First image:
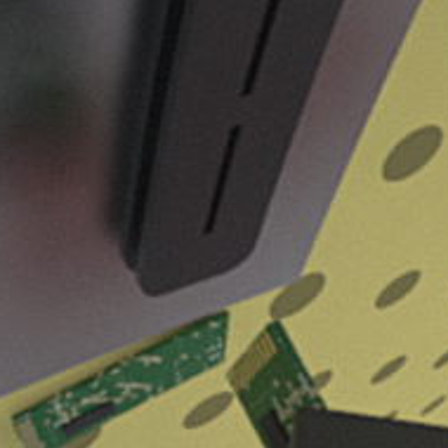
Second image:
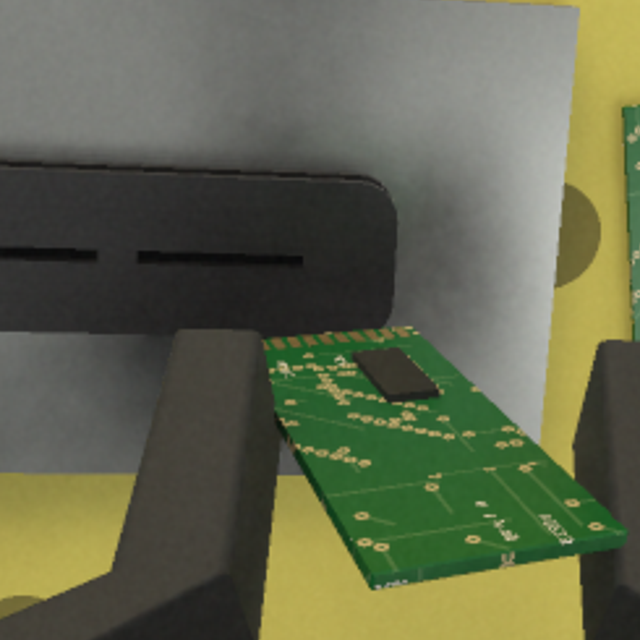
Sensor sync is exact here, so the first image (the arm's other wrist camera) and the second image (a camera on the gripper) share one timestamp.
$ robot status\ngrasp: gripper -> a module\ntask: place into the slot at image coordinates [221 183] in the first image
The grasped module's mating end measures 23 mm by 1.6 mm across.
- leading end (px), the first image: [249, 347]
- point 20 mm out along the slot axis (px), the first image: [291, 274]
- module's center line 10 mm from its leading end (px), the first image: [279, 404]
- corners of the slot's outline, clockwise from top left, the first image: [231, 126], [242, 124], [212, 232], [202, 235]
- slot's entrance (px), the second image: [221, 259]
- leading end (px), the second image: [324, 339]
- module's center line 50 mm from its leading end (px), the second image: [476, 524]
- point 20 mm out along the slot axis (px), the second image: [210, 301]
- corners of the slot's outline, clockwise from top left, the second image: [137, 250], [303, 255], [303, 268], [137, 263]
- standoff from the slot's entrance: 21.2 mm
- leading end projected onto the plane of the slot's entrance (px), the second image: [321, 291]
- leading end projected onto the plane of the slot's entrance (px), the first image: [182, 252]
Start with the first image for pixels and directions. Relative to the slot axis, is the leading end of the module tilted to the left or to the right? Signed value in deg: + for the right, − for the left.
+7.6
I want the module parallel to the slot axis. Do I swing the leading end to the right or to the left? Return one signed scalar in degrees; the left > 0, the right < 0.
+7.6
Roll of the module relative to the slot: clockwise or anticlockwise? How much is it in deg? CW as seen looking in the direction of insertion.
anticlockwise, 2.1 degrees
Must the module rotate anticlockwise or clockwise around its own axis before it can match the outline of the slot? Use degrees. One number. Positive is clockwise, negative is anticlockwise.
+2.1
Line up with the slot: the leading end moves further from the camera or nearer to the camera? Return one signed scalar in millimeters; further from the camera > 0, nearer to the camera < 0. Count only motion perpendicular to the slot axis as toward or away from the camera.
-9.7
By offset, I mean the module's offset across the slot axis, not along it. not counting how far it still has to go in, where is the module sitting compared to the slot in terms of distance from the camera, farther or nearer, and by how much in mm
farther, 9.7 mm
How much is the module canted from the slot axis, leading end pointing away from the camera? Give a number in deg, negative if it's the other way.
-11.6
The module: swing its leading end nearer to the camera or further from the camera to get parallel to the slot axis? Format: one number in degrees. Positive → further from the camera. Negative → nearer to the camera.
+11.6
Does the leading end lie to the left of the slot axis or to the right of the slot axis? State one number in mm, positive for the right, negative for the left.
-11.4
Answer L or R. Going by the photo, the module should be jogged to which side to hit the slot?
R
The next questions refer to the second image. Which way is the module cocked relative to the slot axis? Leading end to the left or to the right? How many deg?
left, 13.9 degrees
